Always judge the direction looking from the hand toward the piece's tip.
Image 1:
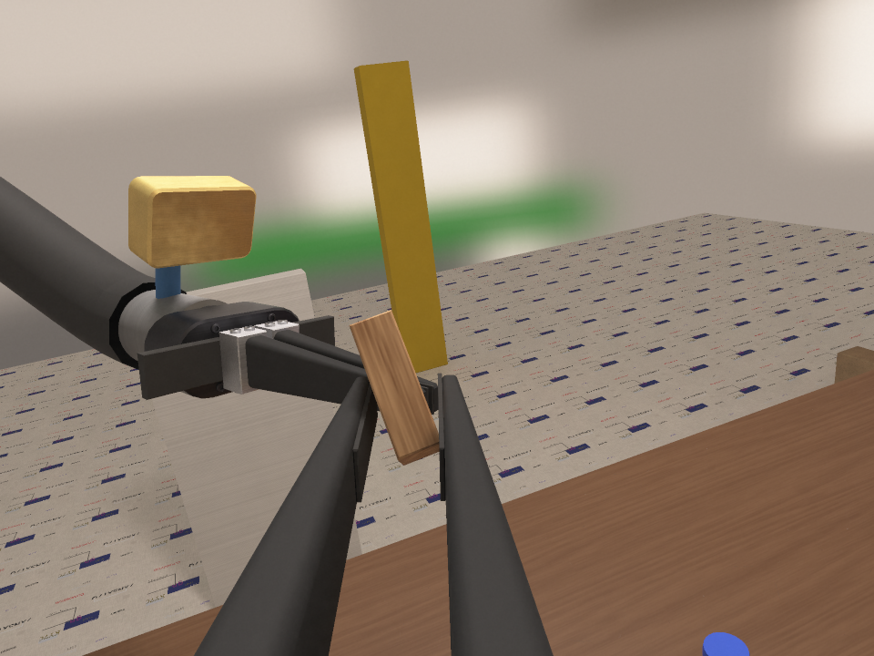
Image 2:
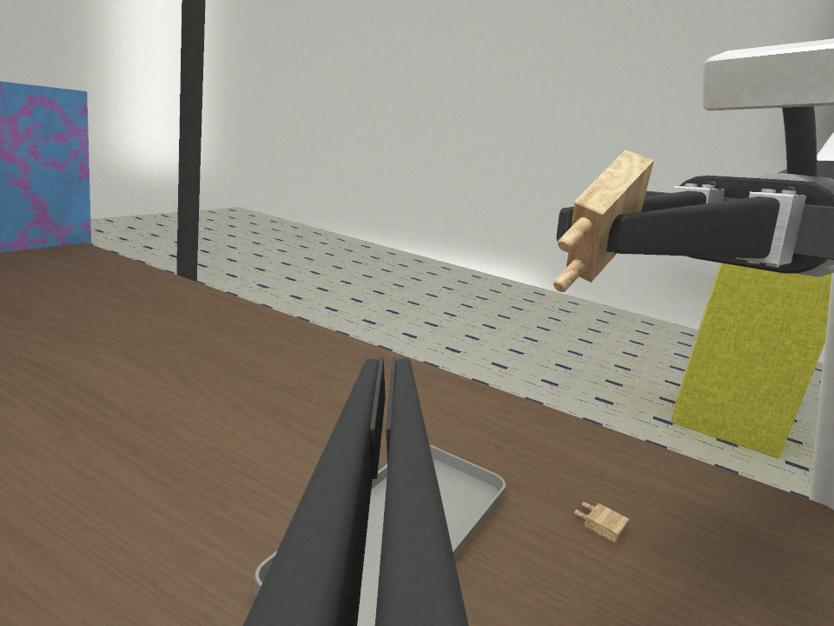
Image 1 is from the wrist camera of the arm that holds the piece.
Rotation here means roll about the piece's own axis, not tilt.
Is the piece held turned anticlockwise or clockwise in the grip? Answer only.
anticlockwise
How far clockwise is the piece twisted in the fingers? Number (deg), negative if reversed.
-20
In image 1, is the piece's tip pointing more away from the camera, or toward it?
away
